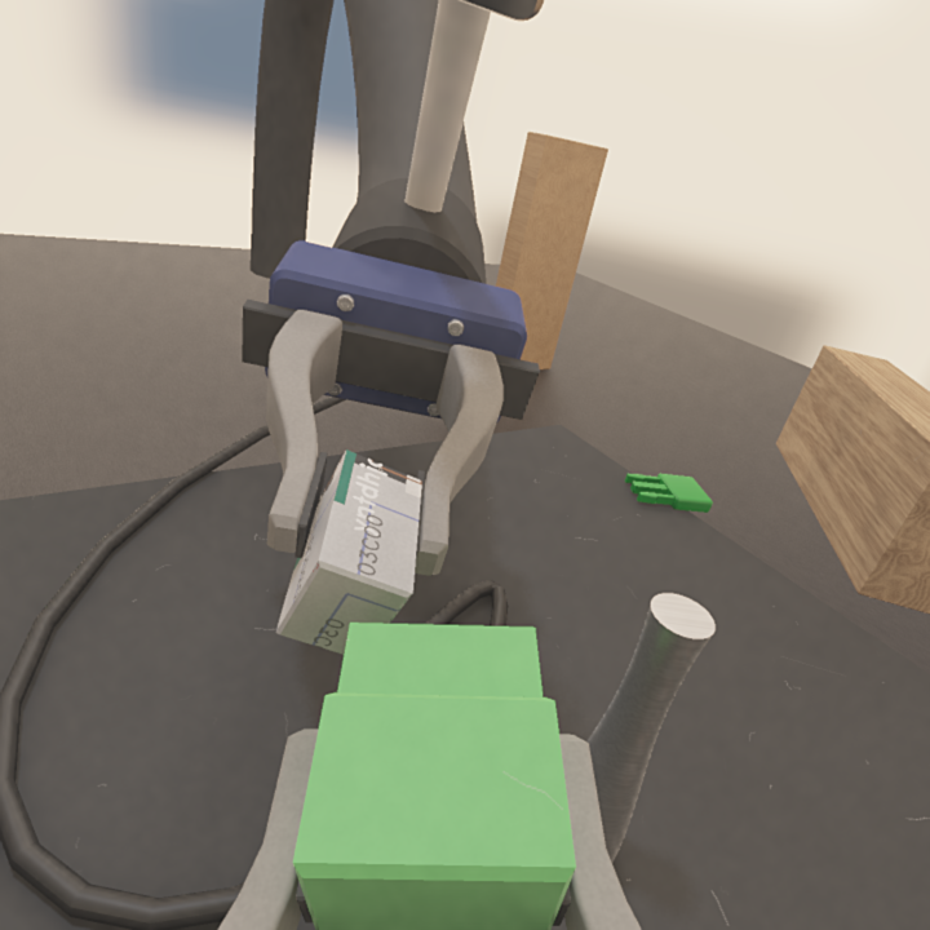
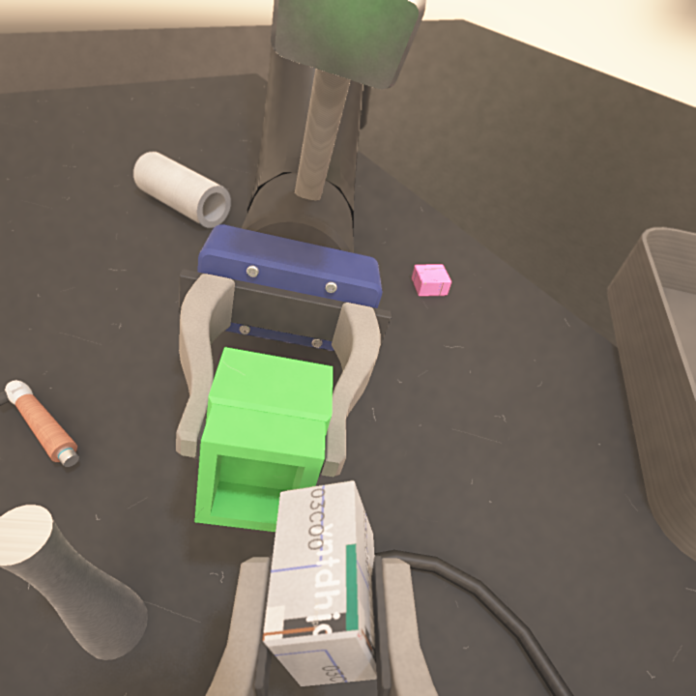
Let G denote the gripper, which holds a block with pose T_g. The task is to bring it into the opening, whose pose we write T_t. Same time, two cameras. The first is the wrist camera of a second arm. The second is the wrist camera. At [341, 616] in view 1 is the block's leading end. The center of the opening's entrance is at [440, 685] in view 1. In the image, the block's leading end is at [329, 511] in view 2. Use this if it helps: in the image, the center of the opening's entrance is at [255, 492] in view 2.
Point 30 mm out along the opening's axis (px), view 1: [444, 567]
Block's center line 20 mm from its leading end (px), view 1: [355, 542]
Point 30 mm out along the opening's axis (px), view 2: [236, 604]
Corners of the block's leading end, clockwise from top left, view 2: [284, 491], [351, 480], [369, 530], [309, 538]
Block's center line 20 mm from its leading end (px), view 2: [327, 590]
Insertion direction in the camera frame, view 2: [-0.01, -0.60, 0.80]
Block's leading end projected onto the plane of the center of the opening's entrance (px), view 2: [329, 483]
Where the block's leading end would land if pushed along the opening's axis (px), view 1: [333, 656]
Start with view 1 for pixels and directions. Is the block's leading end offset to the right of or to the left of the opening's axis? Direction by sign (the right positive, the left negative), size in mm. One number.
-20.3
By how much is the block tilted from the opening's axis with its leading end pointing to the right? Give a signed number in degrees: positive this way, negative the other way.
0
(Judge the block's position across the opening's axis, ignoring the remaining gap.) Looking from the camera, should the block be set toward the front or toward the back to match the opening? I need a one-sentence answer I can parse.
It should be set toward the back.
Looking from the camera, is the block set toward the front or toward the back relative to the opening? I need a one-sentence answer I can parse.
It is set toward the front.
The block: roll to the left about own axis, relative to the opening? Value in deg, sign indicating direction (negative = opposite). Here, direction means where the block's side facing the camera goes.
-27
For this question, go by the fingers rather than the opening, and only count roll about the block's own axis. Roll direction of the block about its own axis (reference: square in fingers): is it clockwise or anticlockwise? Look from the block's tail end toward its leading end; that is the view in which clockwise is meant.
Anticlockwise
